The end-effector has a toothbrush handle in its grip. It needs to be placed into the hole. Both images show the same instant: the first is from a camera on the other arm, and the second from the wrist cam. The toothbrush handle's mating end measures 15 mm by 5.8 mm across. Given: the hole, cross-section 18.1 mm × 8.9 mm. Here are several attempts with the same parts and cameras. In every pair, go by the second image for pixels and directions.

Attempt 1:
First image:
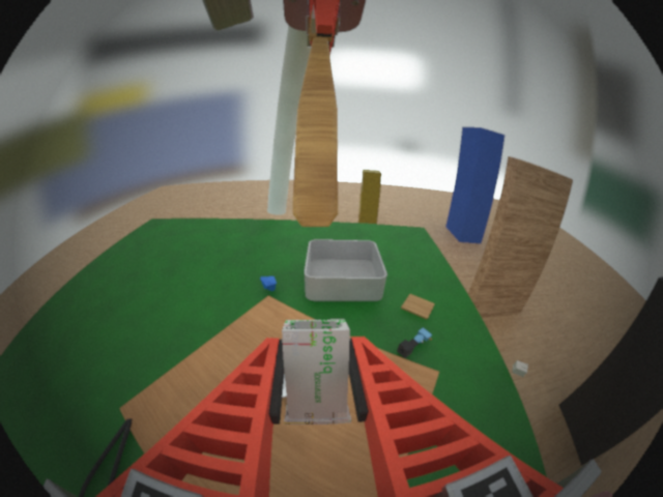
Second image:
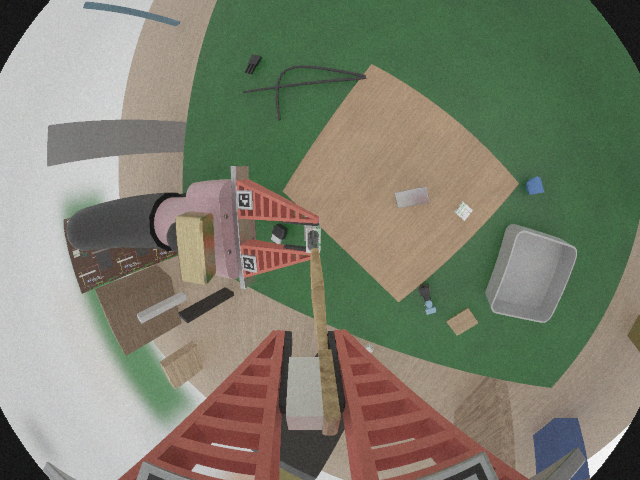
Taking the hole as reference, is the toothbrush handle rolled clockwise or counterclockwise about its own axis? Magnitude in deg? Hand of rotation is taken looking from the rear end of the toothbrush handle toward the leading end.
0 degrees
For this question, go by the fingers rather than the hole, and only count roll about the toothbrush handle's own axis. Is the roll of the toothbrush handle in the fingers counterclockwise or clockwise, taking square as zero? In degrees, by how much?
0 degrees
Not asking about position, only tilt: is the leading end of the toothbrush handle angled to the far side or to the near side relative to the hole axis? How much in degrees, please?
0 degrees
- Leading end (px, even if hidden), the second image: (314, 256)
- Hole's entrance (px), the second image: (313, 240)

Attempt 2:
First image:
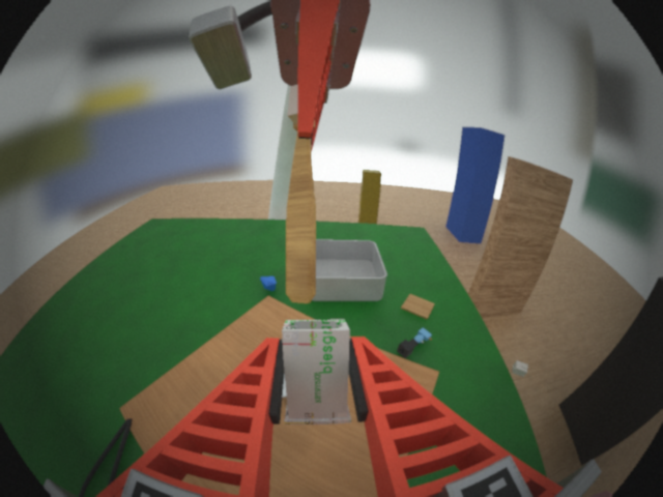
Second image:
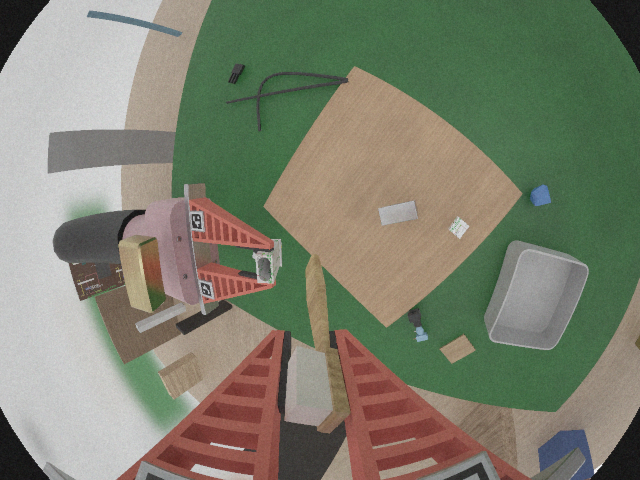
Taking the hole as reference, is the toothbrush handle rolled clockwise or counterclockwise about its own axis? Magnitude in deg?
22 degrees clockwise
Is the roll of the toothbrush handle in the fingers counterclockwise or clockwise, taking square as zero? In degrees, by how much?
22 degrees clockwise
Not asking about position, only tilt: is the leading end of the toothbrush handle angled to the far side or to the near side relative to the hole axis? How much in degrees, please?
1 degree to the far side
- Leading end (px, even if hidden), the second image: (312, 262)
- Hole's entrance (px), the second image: (264, 269)

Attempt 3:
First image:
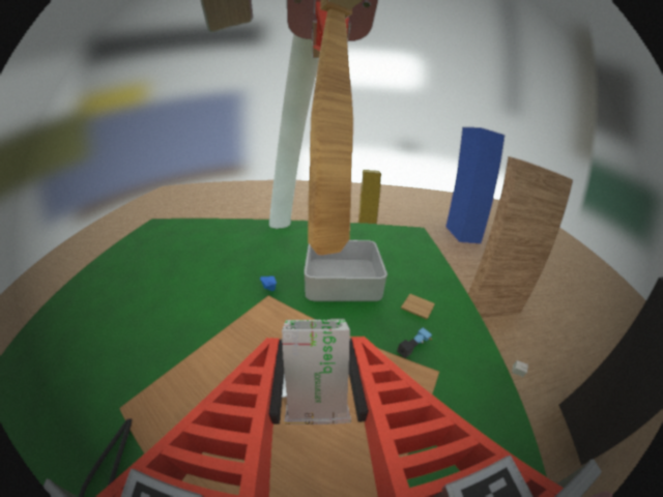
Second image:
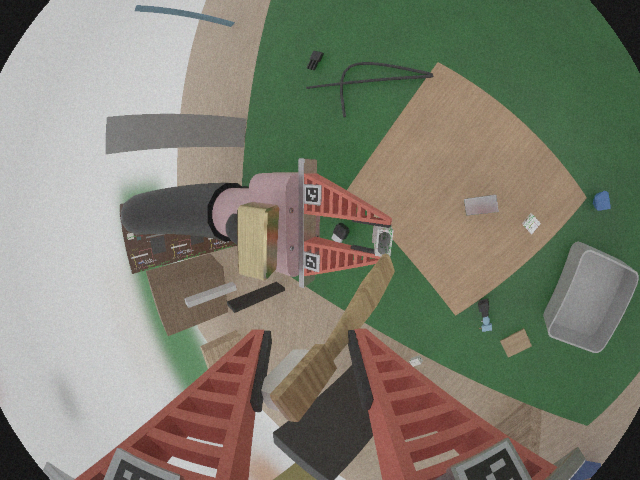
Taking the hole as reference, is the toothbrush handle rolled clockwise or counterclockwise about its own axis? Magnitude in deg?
27 degrees counterclockwise
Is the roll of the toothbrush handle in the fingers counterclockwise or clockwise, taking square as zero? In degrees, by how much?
27 degrees counterclockwise
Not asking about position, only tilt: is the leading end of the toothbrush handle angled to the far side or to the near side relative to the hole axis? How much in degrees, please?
6 degrees to the far side
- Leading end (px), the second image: (389, 262)
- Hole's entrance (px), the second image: (384, 243)

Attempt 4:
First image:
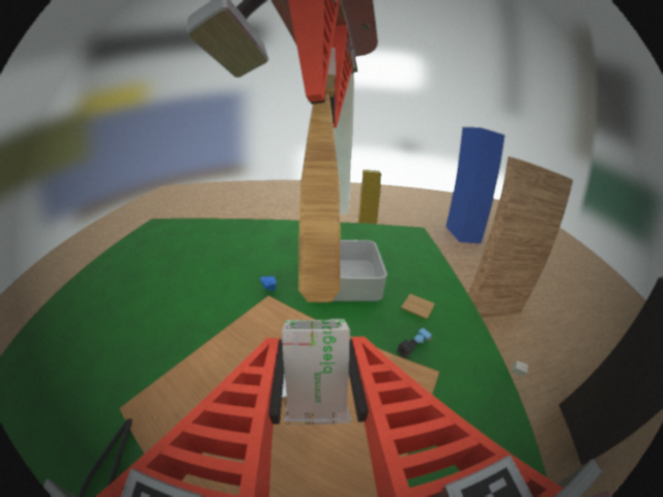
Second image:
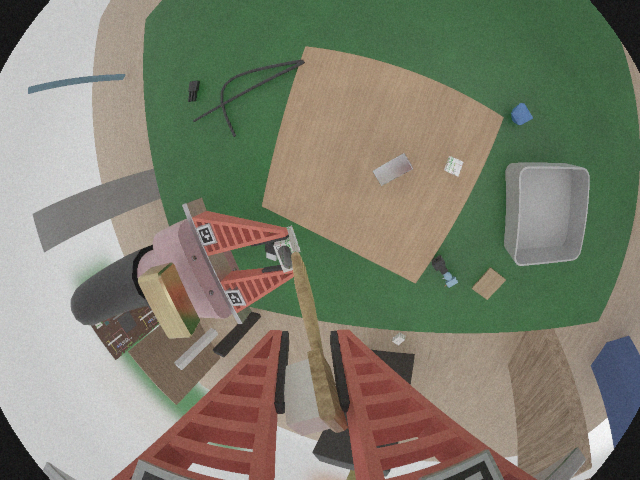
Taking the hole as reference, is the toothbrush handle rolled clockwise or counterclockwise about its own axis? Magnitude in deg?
4 degrees counterclockwise
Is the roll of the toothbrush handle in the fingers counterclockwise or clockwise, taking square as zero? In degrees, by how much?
22 degrees counterclockwise
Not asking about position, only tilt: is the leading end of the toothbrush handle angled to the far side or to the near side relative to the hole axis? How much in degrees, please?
1 degree to the far side
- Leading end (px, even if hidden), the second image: (298, 260)
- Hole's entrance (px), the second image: (286, 257)

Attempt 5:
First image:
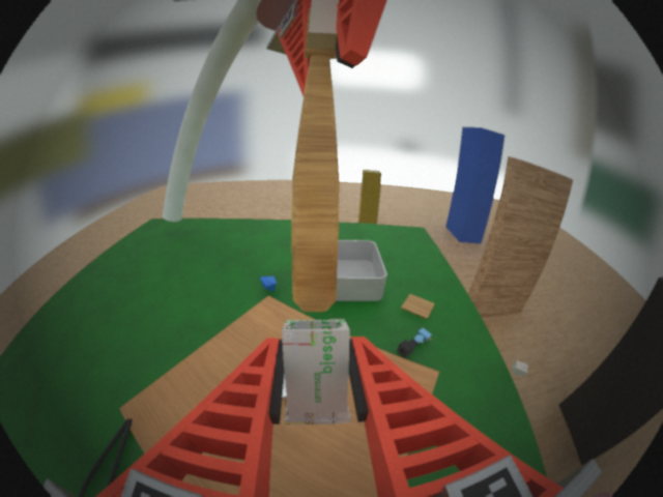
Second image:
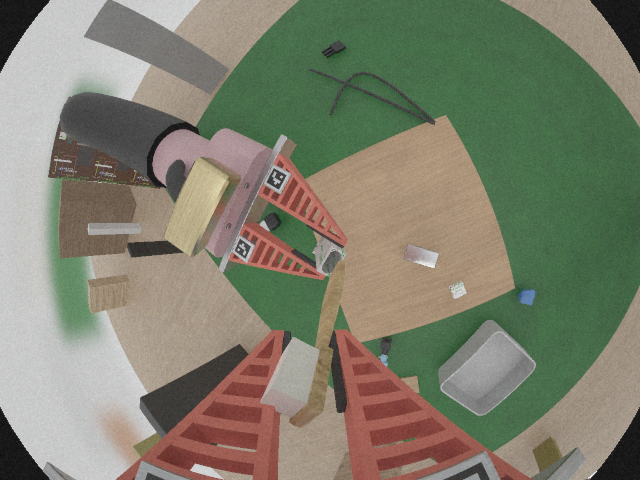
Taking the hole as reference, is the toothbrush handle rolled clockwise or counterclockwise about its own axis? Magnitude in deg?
1 degree counterclockwise
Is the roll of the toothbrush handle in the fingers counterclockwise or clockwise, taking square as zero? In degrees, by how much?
27 degrees clockwise
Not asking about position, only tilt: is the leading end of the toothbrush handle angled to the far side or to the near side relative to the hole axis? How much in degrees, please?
9 degrees to the far side
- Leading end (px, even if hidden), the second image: (338, 268)
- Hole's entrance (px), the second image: (331, 262)

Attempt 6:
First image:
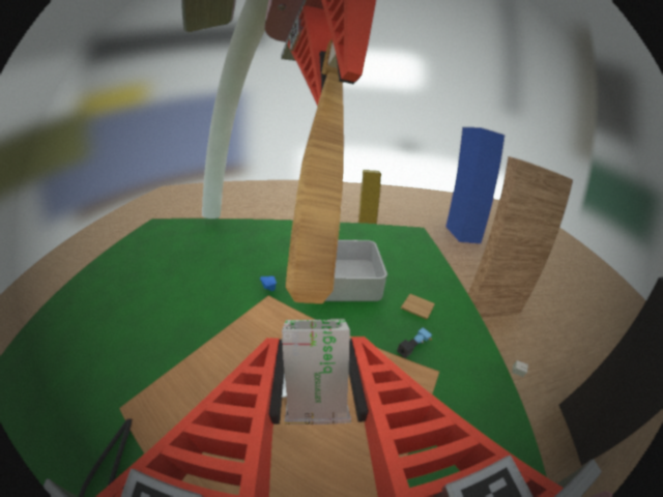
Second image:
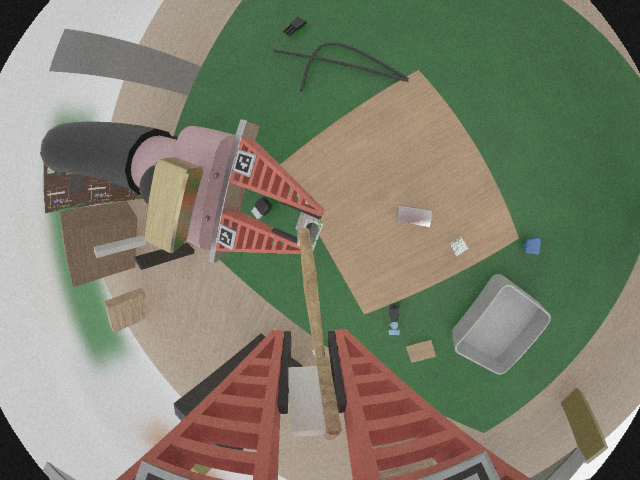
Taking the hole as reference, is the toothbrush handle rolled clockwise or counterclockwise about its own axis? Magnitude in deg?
18 degrees counterclockwise
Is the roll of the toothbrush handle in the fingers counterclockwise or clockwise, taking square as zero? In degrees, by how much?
0 degrees
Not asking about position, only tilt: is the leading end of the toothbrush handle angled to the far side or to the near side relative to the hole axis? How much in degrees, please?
7 degrees to the near side
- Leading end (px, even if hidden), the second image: (304, 235)
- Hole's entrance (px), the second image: (310, 235)
